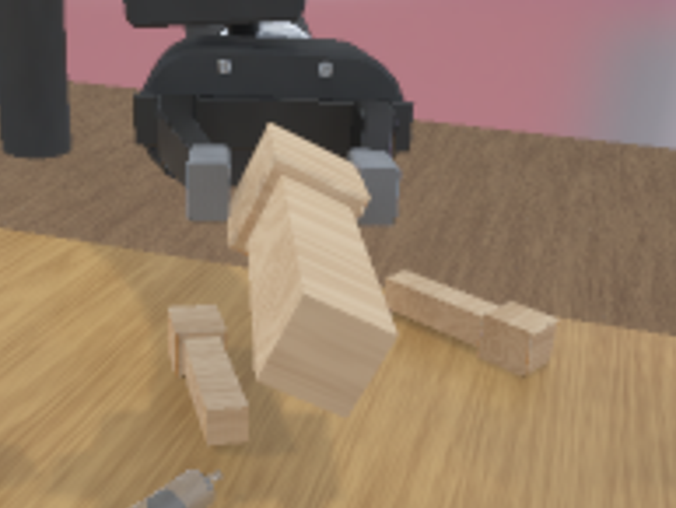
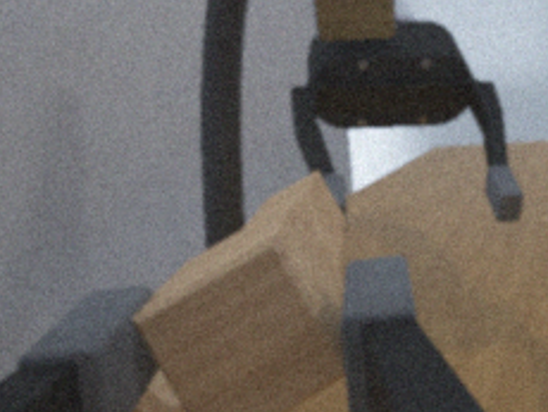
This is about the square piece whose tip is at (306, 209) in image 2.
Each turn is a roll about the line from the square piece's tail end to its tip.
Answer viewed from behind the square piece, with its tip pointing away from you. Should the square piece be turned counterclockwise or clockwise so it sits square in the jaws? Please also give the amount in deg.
Clockwise, 24°
